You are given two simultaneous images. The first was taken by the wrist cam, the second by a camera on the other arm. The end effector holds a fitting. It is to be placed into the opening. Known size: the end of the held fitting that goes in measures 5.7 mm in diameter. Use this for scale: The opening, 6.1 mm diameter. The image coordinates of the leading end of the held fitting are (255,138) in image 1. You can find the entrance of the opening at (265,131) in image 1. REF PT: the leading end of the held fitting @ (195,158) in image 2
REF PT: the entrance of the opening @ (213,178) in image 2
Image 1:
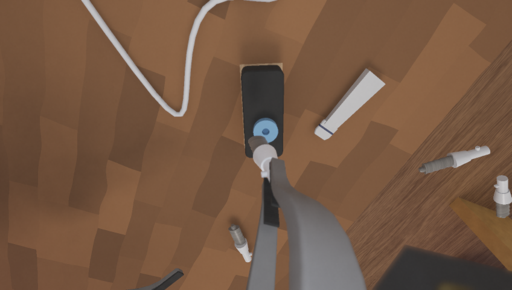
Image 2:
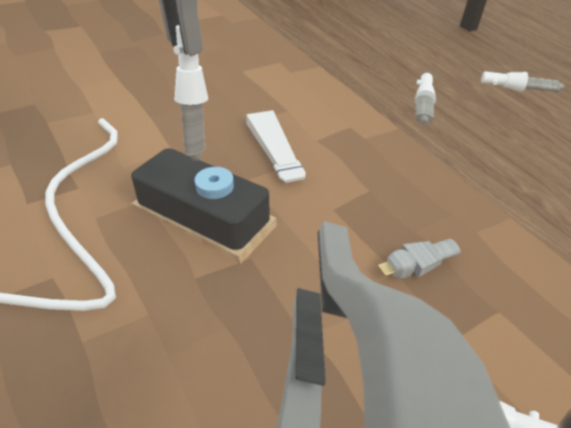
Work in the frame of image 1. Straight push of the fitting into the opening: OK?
No. Swing the fitting's tail end 9° left and 3° away from the camera, pivoting on its leading end. Shift the fitting 0.008 m right and 0.003 m away from the camera. Then slide it straight in.
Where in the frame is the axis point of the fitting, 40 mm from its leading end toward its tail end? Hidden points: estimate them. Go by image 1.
(267,160)
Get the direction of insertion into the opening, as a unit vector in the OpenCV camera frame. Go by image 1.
[-0.03, -0.45, 0.89]
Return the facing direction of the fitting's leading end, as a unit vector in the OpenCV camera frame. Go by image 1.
[-0.18, -0.38, 0.91]
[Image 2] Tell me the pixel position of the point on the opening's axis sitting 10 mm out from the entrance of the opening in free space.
(212,163)
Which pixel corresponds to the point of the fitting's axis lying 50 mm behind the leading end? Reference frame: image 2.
(188,61)
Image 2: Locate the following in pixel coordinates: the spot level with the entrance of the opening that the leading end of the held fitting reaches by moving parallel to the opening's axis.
(199,185)
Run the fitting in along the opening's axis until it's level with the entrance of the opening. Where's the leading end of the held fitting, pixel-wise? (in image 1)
(255,129)
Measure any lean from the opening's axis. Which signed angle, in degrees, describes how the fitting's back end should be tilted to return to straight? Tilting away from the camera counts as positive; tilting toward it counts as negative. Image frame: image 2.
-9°
